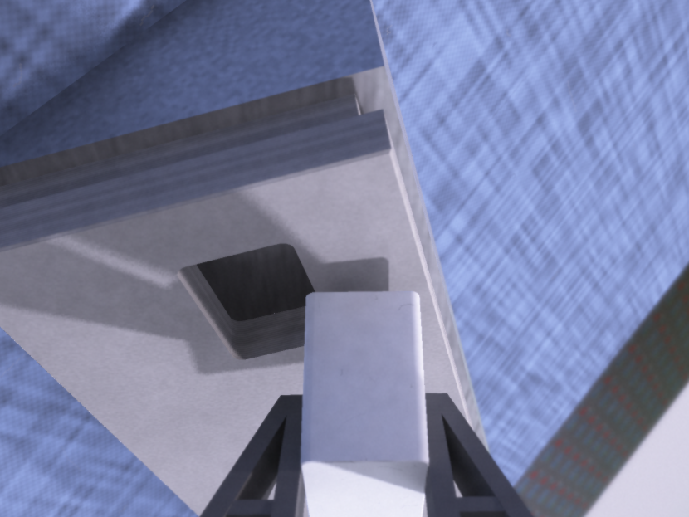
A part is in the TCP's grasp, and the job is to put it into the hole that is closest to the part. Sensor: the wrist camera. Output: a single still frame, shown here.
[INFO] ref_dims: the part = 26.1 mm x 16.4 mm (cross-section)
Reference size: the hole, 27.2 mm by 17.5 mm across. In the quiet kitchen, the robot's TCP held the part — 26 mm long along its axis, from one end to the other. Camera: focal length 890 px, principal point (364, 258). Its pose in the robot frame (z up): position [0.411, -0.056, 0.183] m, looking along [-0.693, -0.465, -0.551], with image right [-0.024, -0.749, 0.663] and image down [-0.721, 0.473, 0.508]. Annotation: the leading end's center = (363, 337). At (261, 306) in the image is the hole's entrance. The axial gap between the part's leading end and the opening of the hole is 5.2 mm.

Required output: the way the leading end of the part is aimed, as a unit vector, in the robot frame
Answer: [0.18, -0.65, -0.74]

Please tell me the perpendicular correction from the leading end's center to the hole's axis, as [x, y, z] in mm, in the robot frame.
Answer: [4.0, 12.9, -8.0]

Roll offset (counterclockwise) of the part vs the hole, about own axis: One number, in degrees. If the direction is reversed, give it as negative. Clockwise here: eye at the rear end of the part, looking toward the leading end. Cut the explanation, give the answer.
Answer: -12

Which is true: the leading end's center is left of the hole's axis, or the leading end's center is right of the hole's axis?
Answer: right

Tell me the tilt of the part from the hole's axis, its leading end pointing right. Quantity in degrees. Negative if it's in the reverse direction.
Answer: 7

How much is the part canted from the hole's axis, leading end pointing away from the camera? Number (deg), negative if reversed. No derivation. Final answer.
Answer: -2

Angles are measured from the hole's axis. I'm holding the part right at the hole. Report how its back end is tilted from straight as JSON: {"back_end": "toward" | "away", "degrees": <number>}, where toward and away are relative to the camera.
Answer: {"back_end": "away", "degrees": 2}

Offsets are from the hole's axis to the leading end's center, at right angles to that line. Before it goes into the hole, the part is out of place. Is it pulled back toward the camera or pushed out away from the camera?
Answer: Pushed out

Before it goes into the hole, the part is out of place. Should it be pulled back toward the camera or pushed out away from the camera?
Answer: Pulled back

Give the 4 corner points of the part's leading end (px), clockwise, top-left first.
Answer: (305, 291), (419, 290), (412, 377), (314, 378)

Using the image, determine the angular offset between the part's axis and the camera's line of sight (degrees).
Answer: 59

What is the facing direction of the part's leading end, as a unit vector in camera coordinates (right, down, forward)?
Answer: [-0.01, -0.81, 0.59]

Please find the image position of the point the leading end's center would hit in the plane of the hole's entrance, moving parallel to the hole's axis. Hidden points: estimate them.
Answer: (358, 310)
